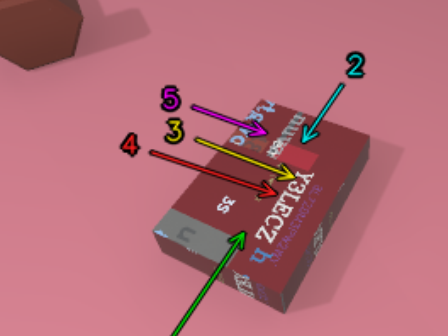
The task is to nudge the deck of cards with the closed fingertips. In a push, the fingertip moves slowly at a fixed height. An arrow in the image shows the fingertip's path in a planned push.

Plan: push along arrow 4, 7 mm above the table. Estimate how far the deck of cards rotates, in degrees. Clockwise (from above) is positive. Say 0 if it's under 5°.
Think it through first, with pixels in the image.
The push goes from [151, 152] to [274, 193].
In the image, it goes mostly right.
The center of mass is at [271, 190].
The push's line passes through the center of mass.
Pushing right, through the center of mass, slides it with almost no turn.
Answer: 0
